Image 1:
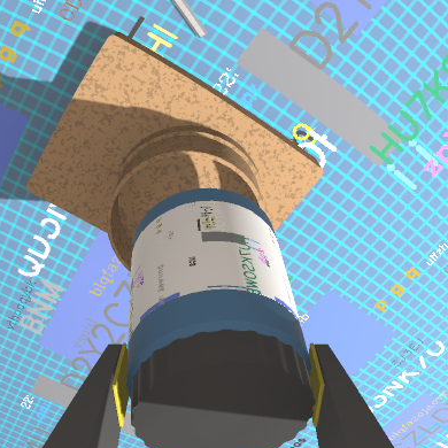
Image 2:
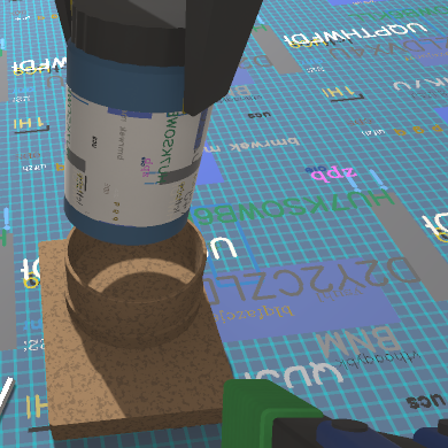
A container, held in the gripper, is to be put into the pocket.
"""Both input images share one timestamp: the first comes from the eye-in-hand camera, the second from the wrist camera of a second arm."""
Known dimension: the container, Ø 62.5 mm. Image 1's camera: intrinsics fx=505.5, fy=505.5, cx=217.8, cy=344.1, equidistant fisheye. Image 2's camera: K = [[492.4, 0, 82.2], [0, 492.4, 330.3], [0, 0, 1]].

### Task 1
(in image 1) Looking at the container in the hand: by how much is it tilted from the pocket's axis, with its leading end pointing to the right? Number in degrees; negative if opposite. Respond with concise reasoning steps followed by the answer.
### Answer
Leading end at (204, 246)
50 mm back along its center line: (213, 330)
If it were straight, that would be at (204, 313)
The difference has a component of 9.8 px to the right
At about 2.76 px/mm, that's 9.8 / 2.76 = 3.6 mm
Its rear end leans asin(3.6 / 50) = 4° that way, so its leading end points to the left
Final answer: -4
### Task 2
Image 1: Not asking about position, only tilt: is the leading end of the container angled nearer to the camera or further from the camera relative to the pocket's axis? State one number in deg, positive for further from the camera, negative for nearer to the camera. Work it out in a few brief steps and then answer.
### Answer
Leading end at (204, 246)
50 mm back along its center line: (213, 330)
If it were straight, that would be at (204, 313)
The difference has a component of 18.1 px further from the camera
At about 2.21 px/mm, that's 18.1 / 2.21 = 8.2 mm
Its rear end leans asin(8.2 / 50) = 9° that way, so its leading end points nearer to the camera
Final answer: -9
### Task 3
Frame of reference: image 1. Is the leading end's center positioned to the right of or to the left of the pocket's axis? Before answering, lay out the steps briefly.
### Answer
Leading end at (204, 246), pocket at (186, 227)
Gap along the axis ≈ 18.9 mm
Pushed straight in, it lands at (203, 227)
Its miss has a component of 18.0 px to the right
Scale that way ≈ 2.13 px/mm
Offset = 18.0 / 2.13 = 8.5 mm
Final answer: right
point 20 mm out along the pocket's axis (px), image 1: (184, 247)
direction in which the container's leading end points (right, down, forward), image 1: [-0.09, -0.75, 0.65]
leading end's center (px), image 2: (125, 211)
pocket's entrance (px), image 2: (134, 247)
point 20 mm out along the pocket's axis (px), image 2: (136, 218)
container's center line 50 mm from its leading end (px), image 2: (137, 111)
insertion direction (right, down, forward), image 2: [0.04, 0.59, 0.81]
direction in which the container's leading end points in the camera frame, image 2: [-0.04, 0.71, 0.71]
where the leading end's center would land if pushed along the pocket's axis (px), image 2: (124, 239)
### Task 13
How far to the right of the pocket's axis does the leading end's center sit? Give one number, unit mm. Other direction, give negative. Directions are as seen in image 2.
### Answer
-5.8
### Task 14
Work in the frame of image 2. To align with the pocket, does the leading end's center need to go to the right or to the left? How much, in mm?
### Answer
right, 5.8 mm
